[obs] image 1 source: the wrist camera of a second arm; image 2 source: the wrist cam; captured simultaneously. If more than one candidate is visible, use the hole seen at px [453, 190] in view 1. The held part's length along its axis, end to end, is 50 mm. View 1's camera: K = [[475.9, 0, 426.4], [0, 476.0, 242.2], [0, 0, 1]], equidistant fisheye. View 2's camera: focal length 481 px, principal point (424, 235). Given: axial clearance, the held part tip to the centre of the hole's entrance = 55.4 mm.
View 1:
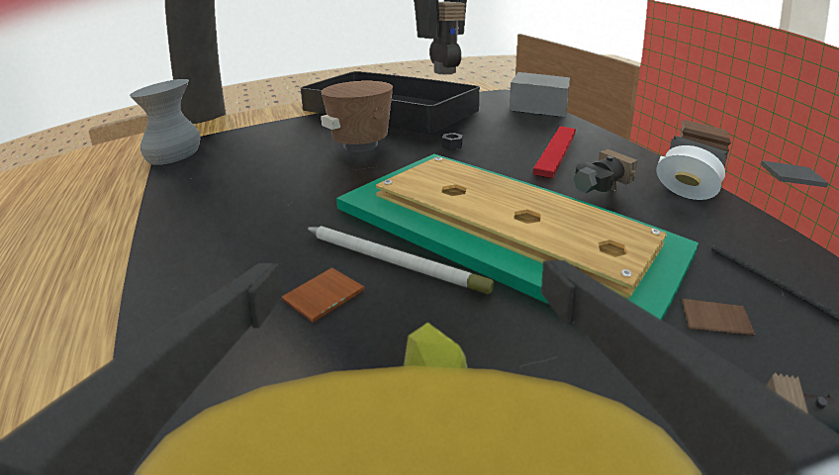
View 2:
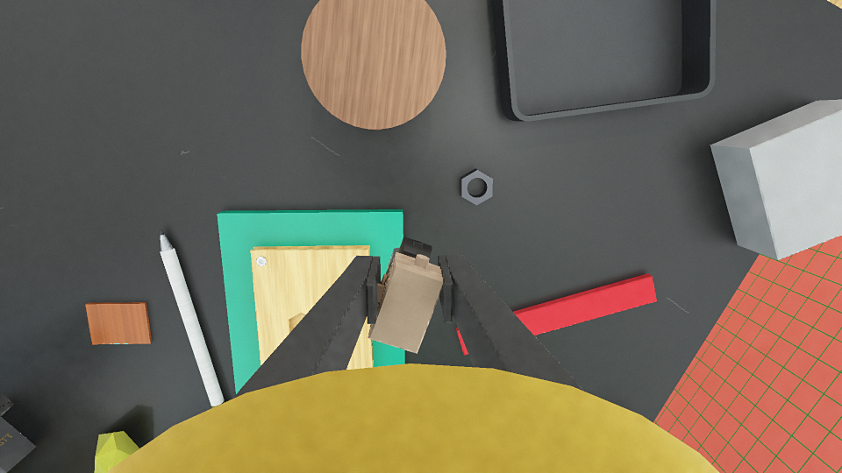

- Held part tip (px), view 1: (445, 72)
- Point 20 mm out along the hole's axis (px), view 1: (454, 159)
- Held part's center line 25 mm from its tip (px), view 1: (445, 38)
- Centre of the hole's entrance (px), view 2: (302, 326)
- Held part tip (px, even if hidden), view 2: (406, 262)
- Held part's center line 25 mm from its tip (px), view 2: (406, 282)
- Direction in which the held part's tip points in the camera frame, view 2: [-0.03, -0.23, 0.97]
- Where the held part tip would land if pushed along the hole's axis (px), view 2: (407, 231)
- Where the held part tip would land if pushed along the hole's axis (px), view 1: (444, 145)

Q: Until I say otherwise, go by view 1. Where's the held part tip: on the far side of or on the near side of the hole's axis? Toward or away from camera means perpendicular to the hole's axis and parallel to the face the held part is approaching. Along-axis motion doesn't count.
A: Far side

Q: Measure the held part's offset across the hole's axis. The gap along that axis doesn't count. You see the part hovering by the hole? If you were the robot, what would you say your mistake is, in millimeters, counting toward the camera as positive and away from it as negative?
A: -76.4 mm

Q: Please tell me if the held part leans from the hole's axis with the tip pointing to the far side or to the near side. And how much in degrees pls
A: 0 degrees

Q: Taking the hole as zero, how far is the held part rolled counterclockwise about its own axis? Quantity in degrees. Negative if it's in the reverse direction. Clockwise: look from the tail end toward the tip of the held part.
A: -20

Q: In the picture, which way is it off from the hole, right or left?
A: left

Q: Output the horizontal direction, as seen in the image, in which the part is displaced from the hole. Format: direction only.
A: left

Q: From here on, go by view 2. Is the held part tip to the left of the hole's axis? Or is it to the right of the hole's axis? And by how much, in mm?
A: 35.6 mm right

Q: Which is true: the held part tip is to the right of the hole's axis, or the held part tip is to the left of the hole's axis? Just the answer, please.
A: Right
